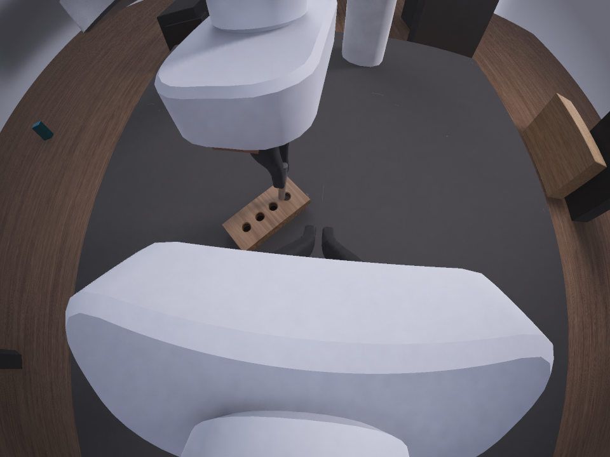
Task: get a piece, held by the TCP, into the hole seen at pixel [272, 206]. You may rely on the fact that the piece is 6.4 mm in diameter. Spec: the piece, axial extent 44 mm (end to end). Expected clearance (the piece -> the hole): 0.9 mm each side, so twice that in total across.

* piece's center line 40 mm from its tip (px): [283, 168]
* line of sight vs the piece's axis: 35.0 degrees
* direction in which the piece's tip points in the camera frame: [-0.11, 0.47, 0.88]
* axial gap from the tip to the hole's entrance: 0.6 mm
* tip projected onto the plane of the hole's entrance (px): [281, 197]

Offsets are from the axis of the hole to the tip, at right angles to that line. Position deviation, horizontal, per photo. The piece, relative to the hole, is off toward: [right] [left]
Right

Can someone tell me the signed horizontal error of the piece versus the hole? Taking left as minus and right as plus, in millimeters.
+9.3 mm

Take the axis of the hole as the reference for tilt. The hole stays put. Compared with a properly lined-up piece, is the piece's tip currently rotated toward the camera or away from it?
The tip is rotated 6.0° toward the camera.

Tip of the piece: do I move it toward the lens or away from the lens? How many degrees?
Away from the lens, 6.0°

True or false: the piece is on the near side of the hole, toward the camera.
False

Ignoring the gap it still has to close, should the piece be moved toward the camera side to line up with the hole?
Yes

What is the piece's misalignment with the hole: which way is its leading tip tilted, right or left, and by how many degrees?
Left, 8.0 degrees

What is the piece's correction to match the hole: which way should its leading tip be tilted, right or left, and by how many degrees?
Right, 8.0 degrees
